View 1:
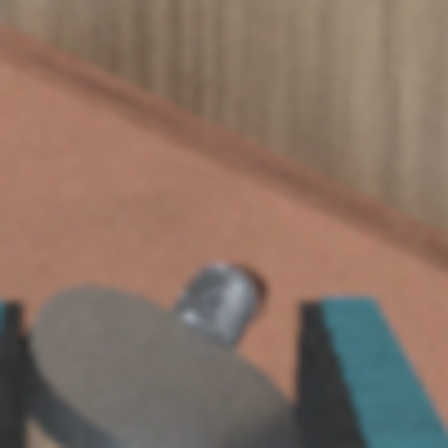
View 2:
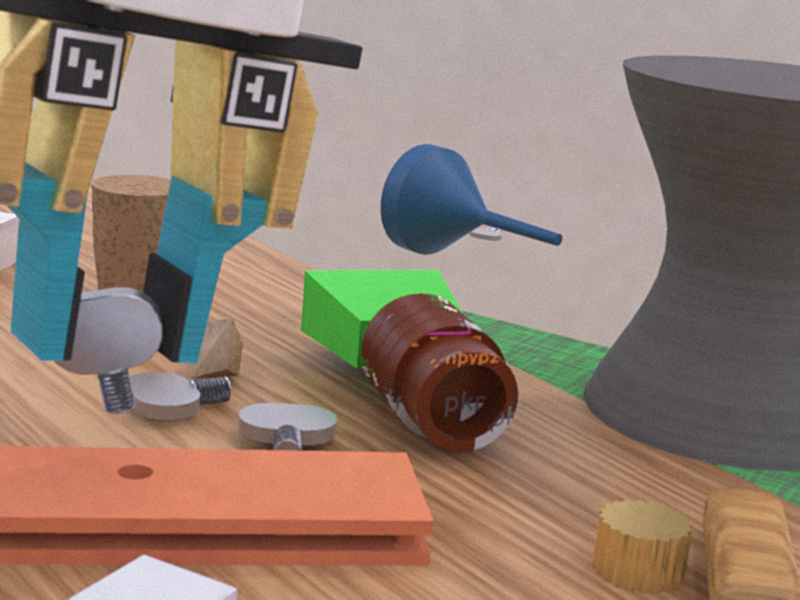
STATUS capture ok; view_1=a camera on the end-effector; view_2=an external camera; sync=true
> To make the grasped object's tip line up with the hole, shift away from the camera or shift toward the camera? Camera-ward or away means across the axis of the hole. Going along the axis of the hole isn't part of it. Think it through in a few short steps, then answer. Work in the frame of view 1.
View 1: tip at (222, 295), hole at (233, 295)
View 2: tip at (120, 407), hole at (135, 471)
Let g be the gap along the axis, d the offset away from view 1's camera, and s the offset to the right in view 1
s ≈ -1.2 mm
In view 1 it looks 0.1 mm out along the axis: 0.5 g + 0.86 d + 0.01 s = 0.1
In view 2 it looks 15.9 mm out along the axis: 0.91 g - 0.38 d + 0.15 s = 15.9
Solving: g = 14.3 mm, d = -8.2 mm
Answer: Away

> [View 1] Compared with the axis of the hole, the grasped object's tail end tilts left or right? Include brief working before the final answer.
Tip at (222, 295)
20 mm back along its center line: (164, 397)
If it were straight, that would be at (213, 405)
The difference has a component of 48.8 px left
At about 10.78 px/mm, that's 48.8 / 10.78 = 4.5 mm
Its tail end leans asin(4.5 / 20) = 13° that way, so its tip points right
Answer: Left
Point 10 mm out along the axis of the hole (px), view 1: (230, 339)
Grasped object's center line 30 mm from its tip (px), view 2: (96, 297)
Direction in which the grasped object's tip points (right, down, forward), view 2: [0.11, 0.91, 0.40]
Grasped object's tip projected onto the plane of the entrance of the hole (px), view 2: (118, 460)
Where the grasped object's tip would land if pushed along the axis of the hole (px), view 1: (228, 235)

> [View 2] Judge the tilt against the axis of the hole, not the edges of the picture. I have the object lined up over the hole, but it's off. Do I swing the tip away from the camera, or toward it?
Toward the camera.
